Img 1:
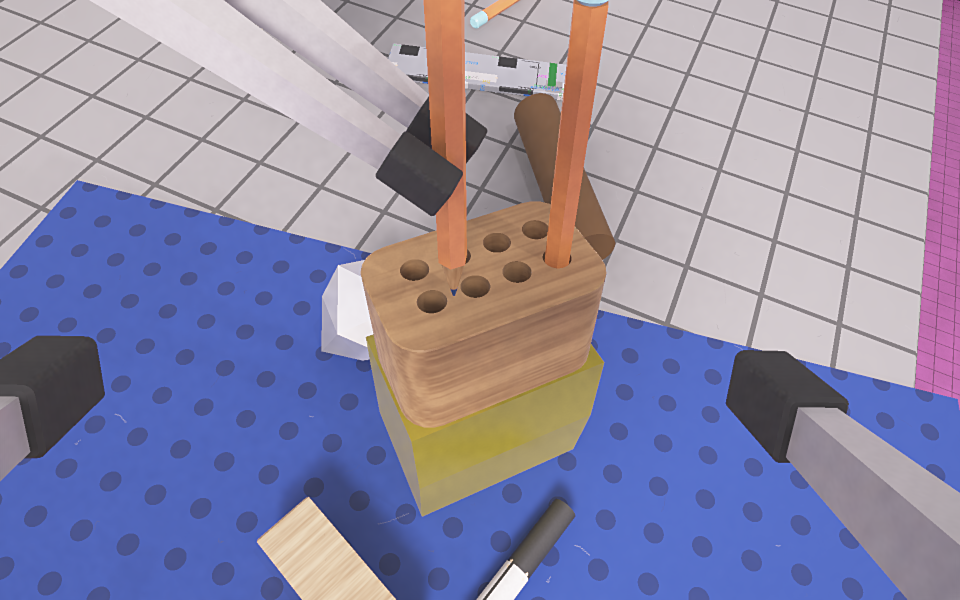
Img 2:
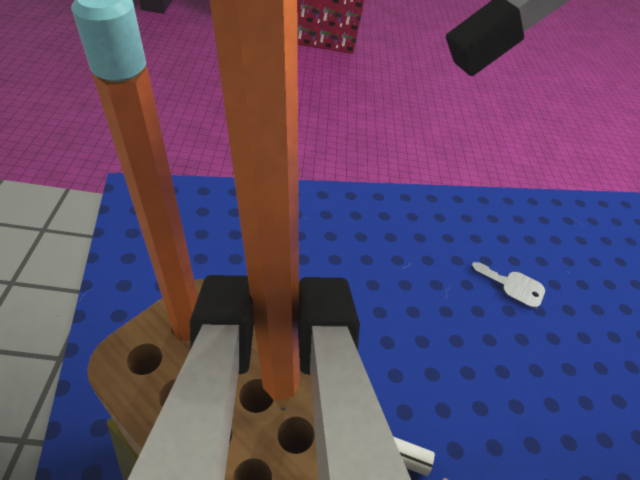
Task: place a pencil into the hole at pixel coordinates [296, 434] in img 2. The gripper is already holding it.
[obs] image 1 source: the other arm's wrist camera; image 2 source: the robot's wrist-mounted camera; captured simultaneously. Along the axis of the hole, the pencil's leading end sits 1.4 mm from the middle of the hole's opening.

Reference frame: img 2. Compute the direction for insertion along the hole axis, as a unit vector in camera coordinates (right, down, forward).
[-0.06, 0.63, 0.77]

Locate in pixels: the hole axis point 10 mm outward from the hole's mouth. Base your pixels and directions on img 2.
[297, 417]

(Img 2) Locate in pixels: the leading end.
[283, 409]

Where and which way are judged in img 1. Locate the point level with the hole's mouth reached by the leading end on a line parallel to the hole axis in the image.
[454, 298]

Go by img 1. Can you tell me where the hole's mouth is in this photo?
[431, 301]

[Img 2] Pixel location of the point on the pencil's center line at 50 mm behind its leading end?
[273, 274]

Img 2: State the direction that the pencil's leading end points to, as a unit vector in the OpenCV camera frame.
[-0.03, 0.63, 0.78]

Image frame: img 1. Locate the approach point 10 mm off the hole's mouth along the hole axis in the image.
[429, 275]

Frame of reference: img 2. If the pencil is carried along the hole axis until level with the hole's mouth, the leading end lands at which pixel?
[283, 411]

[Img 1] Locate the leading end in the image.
[454, 295]

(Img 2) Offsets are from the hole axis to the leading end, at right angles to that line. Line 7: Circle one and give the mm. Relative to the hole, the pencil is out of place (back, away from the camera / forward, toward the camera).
Back, away from the camera, 4.9 mm

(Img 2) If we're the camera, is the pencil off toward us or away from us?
away from us

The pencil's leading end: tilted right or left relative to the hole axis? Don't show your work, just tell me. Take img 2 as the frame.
right

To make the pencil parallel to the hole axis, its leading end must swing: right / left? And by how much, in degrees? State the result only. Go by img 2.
left, 1.7 degrees

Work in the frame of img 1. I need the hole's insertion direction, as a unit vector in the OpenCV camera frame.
[0.00, 0.65, 0.76]
